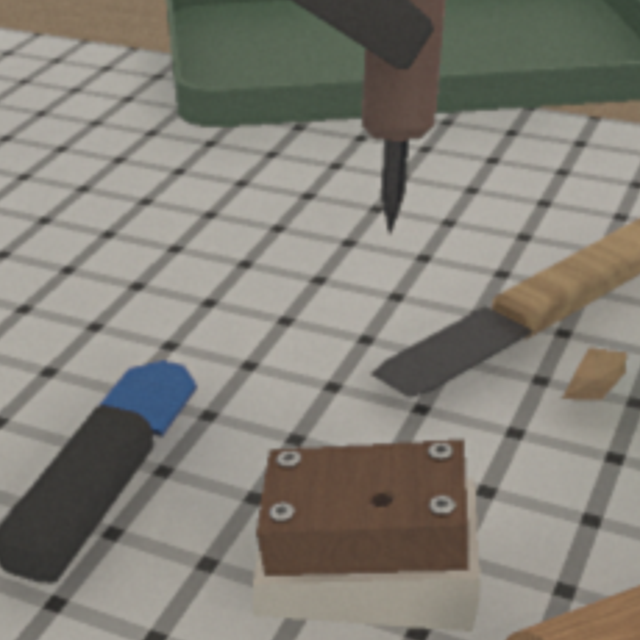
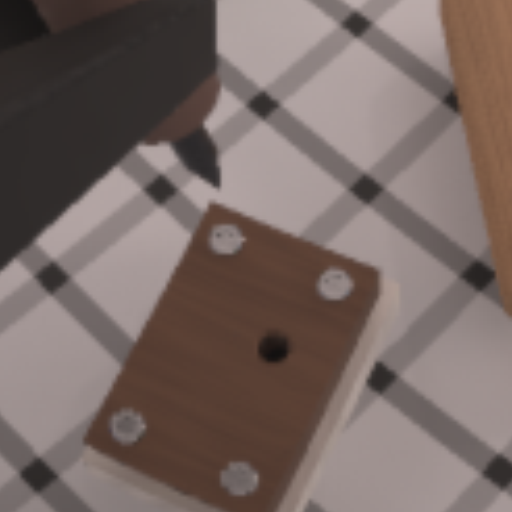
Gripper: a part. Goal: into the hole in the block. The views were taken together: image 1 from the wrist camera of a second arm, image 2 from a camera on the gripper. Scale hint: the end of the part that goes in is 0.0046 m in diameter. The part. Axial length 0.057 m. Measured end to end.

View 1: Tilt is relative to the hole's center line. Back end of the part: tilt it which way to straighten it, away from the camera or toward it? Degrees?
Toward the camera, 17°
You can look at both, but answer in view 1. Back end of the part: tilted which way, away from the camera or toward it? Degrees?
Away from the camera, 17°
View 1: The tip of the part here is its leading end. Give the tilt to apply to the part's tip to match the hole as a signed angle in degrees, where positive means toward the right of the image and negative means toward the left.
+8°
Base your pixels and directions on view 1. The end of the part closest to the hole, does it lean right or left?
It leans left.
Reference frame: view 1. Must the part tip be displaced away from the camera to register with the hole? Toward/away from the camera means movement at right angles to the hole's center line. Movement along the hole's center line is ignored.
No
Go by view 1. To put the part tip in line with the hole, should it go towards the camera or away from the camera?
Towards
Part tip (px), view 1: (389, 233)
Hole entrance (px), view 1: (380, 498)
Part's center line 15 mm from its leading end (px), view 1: (396, 145)
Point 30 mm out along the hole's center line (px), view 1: (371, 387)
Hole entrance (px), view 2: (273, 347)
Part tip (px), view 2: (218, 186)
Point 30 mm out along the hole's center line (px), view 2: (254, 301)
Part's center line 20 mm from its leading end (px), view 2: (157, 87)
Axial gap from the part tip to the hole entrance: 61 mm
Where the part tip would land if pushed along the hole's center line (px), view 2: (265, 310)
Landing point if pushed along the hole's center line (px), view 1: (404, 486)
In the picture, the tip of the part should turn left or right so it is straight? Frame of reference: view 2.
left
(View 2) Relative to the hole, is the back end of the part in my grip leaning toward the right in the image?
No
